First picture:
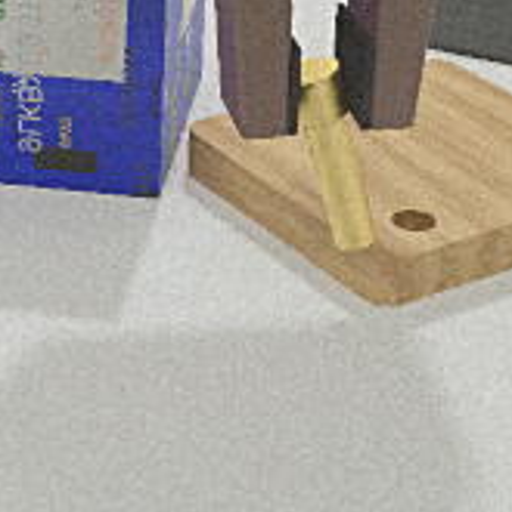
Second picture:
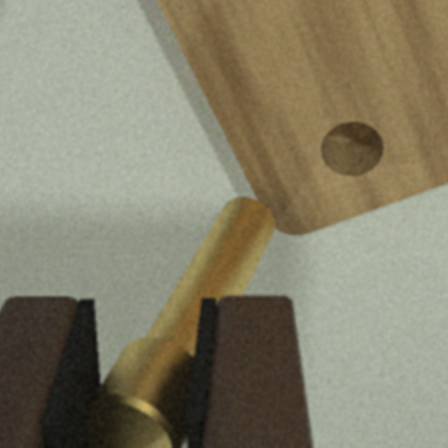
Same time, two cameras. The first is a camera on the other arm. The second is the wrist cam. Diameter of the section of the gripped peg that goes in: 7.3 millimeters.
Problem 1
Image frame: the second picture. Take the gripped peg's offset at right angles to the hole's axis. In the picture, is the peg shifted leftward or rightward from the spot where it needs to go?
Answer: It's shifted leftward.
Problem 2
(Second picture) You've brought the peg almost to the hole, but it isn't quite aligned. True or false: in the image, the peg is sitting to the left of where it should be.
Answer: True
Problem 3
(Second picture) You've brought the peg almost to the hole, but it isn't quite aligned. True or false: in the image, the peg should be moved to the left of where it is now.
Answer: False
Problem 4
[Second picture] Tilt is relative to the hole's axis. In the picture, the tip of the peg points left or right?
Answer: right
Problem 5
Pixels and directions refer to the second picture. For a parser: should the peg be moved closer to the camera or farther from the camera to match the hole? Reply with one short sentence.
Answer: It should be moved closer to the camera.
